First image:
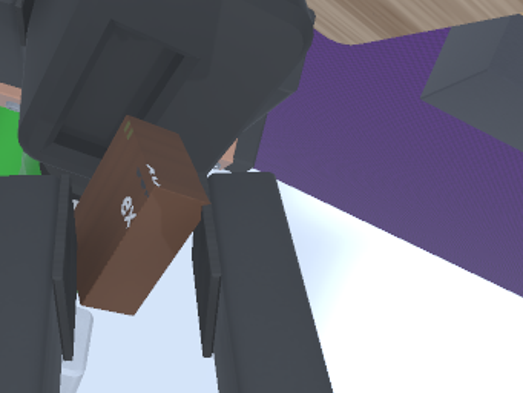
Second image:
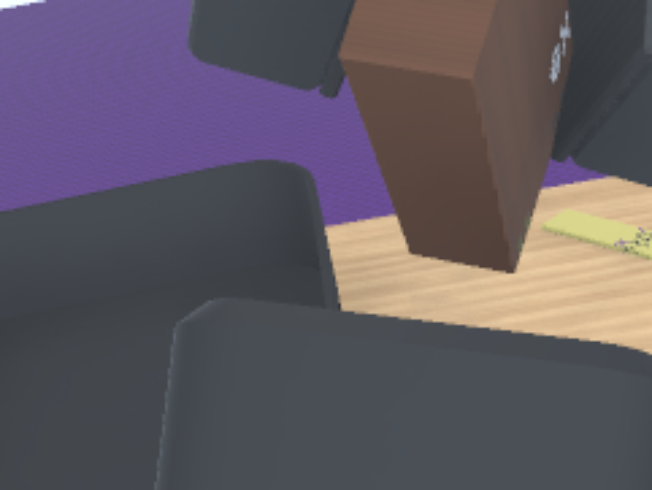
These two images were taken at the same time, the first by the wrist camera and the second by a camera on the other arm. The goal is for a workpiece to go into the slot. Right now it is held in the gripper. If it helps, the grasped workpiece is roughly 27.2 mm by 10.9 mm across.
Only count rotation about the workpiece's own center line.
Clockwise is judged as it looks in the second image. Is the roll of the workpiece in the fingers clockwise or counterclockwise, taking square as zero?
counterclockwise
